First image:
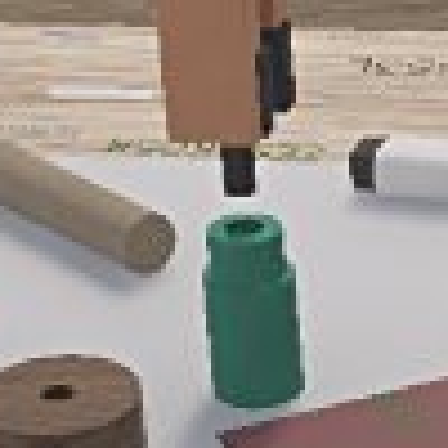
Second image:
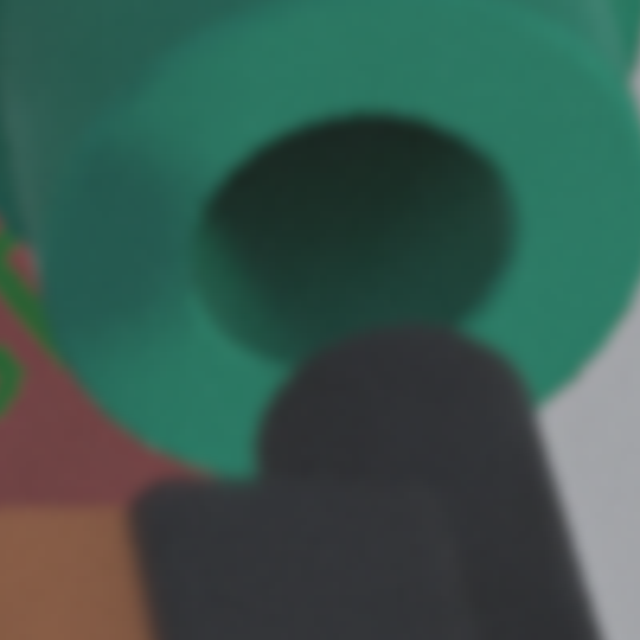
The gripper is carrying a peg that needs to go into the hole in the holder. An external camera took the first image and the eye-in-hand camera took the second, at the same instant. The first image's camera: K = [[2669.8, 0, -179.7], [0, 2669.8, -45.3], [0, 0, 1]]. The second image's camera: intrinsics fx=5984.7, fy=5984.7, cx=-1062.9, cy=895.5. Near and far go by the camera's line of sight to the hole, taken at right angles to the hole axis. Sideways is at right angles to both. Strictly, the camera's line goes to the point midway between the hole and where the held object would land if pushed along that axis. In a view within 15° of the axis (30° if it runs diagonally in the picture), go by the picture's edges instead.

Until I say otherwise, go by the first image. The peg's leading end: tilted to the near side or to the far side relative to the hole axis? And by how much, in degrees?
0.0°
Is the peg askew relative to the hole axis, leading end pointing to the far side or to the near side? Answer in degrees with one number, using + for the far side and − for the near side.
0.0
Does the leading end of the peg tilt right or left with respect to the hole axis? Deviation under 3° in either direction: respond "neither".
neither
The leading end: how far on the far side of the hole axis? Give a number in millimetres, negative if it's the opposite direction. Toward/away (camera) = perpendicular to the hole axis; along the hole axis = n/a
-0.2
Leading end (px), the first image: (240,191)
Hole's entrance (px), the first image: (244,226)
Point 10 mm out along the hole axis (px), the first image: (240,189)
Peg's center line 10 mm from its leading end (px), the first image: (237,153)
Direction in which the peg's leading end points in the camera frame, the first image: [0.13, 0.94, 0.30]
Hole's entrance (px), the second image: (350,249)
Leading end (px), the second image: (394,438)
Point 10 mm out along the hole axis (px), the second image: (402,444)
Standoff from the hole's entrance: 9.7 mm
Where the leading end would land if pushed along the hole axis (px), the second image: (343,249)
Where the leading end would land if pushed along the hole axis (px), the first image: (243,227)
